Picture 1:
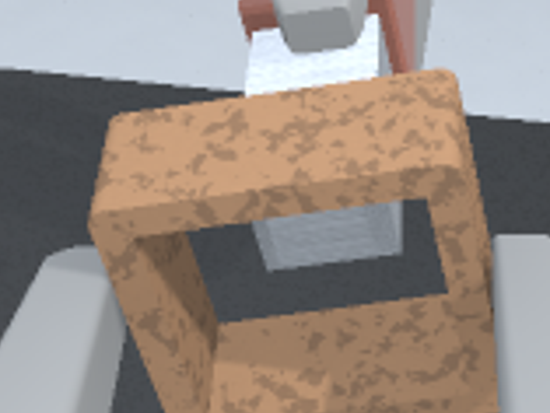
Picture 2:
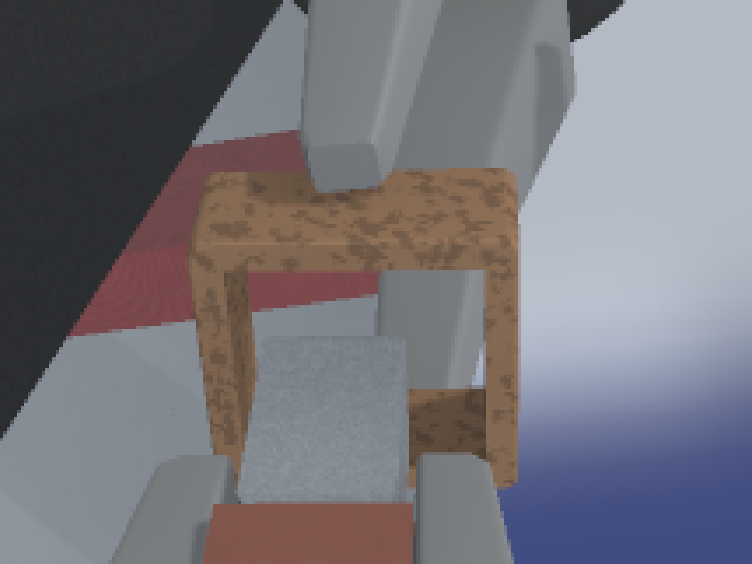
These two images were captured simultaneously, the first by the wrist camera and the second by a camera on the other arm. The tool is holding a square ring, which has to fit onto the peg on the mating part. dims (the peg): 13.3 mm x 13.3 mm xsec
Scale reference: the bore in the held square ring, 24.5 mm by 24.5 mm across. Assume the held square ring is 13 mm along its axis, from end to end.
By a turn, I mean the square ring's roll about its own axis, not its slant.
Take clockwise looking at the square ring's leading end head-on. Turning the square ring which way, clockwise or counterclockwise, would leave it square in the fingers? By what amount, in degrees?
Counterclockwise, 8 degrees
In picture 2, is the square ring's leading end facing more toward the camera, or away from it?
Toward
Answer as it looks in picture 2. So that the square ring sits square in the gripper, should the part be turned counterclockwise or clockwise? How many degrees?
Counterclockwise, 8 degrees
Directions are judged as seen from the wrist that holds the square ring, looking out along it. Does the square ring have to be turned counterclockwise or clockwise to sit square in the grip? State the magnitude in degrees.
Clockwise, 8 degrees
